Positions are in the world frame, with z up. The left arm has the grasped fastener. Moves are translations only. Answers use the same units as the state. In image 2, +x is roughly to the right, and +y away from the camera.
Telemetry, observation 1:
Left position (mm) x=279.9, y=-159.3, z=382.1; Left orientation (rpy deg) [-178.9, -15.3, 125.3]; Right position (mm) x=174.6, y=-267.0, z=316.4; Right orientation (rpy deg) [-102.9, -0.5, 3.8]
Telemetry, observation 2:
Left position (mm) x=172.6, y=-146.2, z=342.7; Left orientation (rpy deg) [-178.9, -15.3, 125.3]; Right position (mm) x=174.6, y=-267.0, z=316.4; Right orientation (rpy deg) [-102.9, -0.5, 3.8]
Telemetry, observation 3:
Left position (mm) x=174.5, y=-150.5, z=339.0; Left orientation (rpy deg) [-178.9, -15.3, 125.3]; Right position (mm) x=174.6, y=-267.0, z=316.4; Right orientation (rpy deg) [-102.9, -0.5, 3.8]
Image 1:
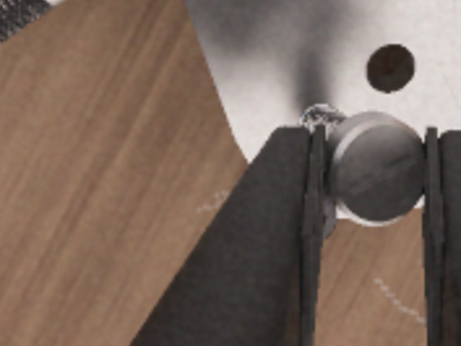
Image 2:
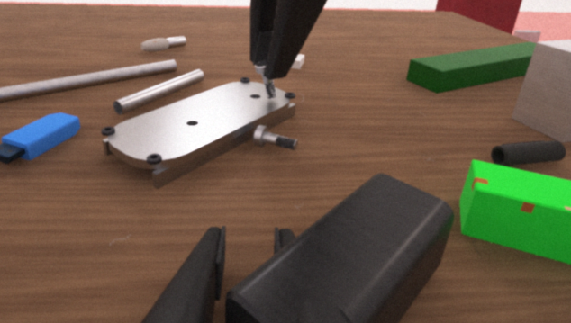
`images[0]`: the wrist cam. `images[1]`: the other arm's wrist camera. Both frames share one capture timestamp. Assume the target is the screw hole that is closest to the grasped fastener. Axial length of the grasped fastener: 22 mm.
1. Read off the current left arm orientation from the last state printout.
[-178.9, -15.3, 125.3]

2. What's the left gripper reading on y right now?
-150.5

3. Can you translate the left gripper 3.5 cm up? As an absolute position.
x=174.5, y=-150.5, z=374.0
